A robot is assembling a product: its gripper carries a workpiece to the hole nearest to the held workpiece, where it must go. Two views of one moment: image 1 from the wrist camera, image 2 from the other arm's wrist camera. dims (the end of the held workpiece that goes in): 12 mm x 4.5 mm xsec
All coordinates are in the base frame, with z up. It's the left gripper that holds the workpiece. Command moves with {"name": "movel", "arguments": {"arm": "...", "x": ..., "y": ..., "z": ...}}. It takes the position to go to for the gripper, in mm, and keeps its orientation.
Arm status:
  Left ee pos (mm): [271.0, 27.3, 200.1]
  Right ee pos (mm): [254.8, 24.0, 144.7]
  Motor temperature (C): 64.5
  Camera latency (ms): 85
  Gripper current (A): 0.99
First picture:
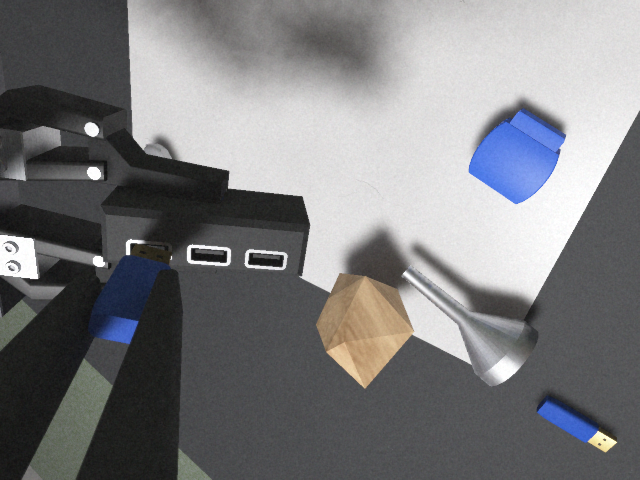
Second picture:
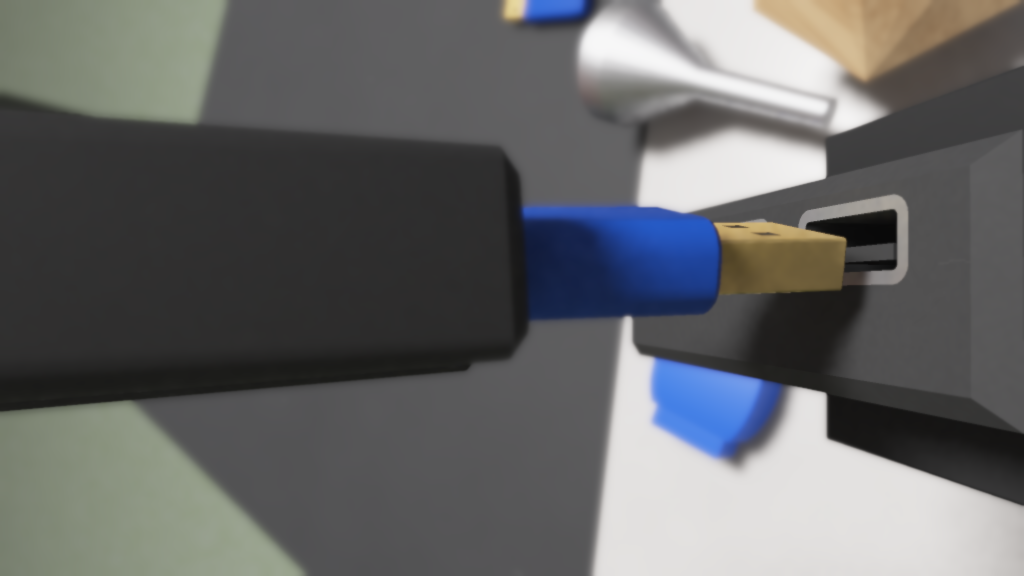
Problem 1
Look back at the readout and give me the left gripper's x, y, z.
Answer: [271.0, 27.3, 200.1]

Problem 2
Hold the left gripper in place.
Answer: {"name": "movel", "arguments": {"arm": "left", "x": 271.0, "y": 27.3, "z": 200.1}}
